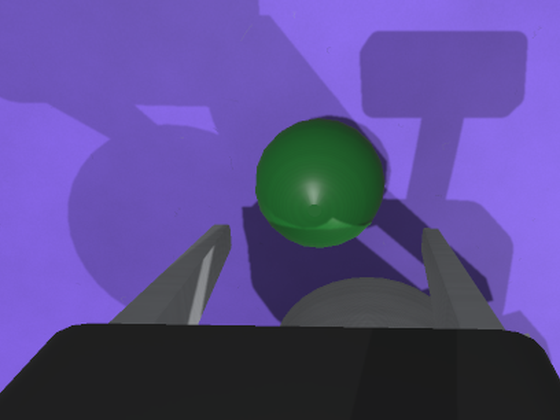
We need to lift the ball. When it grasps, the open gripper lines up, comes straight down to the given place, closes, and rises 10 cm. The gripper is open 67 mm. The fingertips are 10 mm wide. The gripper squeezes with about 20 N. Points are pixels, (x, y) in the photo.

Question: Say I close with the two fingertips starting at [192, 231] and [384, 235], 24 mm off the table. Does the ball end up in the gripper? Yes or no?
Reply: No
